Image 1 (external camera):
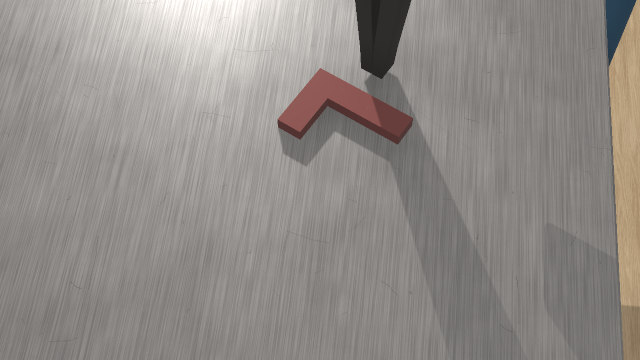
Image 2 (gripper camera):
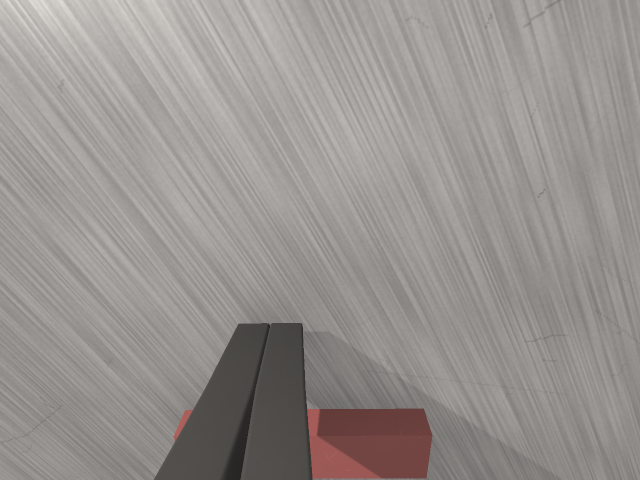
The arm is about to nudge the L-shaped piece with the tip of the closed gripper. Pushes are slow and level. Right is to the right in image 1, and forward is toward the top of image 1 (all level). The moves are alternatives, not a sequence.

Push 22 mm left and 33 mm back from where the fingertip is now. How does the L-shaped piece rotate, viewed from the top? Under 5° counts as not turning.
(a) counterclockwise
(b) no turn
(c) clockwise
b

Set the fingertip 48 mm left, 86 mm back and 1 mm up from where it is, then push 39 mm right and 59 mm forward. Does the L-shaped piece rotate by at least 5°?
Yes.

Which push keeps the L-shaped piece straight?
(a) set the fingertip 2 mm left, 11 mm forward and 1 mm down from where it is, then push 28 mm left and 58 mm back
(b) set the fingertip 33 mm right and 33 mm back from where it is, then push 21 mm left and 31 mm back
(a)

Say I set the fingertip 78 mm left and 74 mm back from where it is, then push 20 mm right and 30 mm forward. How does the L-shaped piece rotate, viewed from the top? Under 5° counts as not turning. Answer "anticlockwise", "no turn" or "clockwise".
clockwise

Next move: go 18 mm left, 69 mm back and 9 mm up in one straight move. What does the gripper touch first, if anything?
The L-shaped piece

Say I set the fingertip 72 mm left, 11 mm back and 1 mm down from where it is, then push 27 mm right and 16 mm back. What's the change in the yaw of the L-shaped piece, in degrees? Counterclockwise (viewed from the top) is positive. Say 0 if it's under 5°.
0

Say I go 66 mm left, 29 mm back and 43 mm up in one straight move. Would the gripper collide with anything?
No.

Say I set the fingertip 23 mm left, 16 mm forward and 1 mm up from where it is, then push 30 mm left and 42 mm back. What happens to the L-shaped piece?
It slides, and turns counterclockwise by about 30° (seen from above).

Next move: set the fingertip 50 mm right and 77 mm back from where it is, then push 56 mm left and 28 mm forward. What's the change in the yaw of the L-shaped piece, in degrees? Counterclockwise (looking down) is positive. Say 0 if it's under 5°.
0

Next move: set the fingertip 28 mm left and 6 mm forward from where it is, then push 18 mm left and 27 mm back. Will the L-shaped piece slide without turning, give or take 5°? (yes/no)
no

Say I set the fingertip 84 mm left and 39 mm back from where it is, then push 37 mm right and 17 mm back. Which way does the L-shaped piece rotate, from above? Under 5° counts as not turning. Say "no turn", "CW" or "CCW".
CCW

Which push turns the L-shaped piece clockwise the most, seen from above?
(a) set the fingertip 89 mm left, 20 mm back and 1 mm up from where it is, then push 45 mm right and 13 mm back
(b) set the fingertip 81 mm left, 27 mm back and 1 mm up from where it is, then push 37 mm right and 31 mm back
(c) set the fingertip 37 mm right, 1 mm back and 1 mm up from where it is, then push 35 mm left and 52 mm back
(c)

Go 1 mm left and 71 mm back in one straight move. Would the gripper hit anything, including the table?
Yes.
